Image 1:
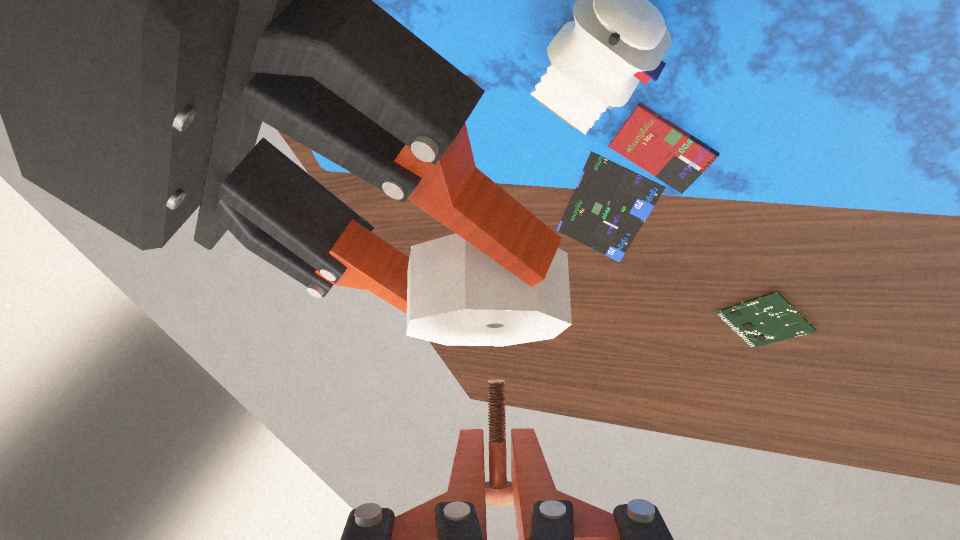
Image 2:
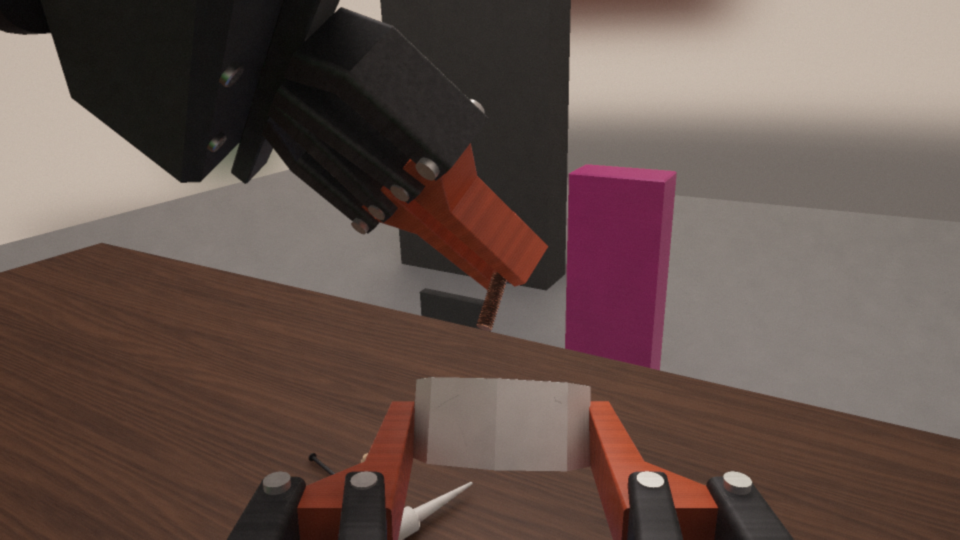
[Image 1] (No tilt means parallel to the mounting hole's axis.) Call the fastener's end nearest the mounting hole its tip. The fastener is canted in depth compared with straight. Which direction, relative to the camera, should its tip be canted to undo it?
Away from the camera
